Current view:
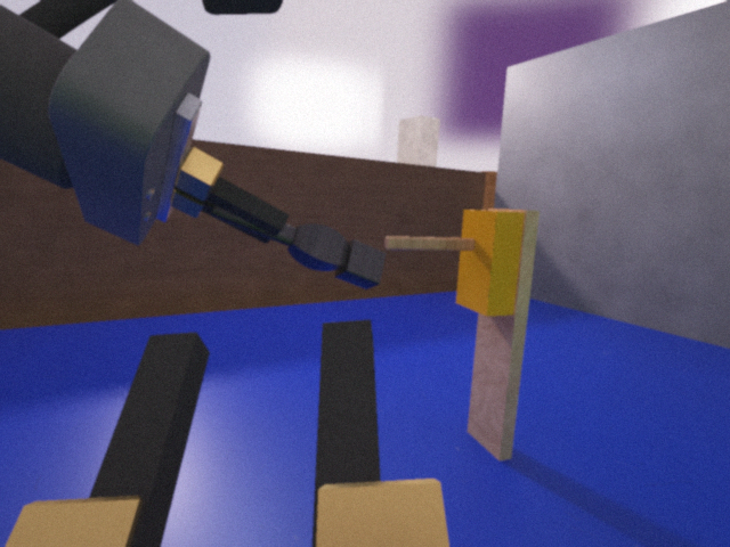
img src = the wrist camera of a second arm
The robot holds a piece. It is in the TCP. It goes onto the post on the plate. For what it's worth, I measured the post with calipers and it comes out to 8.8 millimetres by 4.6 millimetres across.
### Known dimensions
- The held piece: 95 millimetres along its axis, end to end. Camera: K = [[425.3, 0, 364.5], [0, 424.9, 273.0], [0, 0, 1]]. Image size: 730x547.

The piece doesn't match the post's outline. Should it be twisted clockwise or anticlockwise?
clockwise
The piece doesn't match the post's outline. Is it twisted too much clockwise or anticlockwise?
anticlockwise
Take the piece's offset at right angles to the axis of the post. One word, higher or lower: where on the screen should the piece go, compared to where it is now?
higher
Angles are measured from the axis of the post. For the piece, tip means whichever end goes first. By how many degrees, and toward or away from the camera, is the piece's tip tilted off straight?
4.5 degrees, away from the camera.
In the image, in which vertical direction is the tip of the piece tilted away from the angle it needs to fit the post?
Down
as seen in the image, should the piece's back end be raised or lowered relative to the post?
it should be lowered.
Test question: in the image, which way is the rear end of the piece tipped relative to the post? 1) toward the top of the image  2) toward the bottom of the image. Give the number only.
1
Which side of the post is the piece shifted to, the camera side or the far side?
The camera side, 22 mm.
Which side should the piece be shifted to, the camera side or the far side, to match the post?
The far side, 22 mm.
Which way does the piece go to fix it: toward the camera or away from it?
Away from the camera, 22 mm.
